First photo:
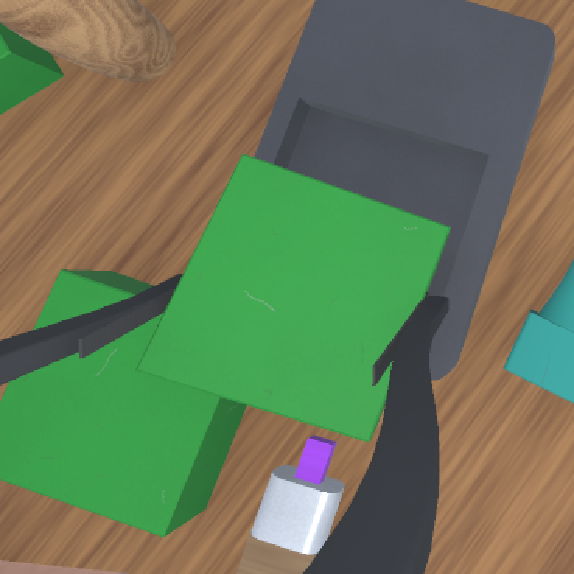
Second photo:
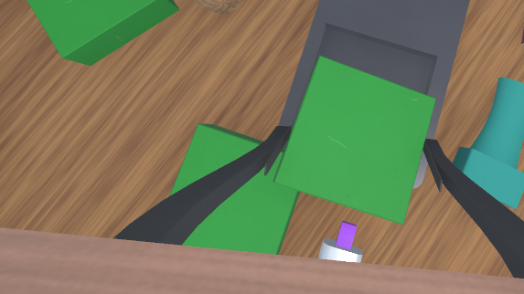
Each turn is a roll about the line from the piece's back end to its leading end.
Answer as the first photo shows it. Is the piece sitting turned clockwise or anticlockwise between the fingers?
Clockwise
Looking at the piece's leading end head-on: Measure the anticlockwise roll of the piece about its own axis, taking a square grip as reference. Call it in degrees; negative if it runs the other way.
13
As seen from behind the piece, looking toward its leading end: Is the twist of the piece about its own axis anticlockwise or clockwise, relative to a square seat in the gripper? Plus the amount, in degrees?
Clockwise, 13 degrees
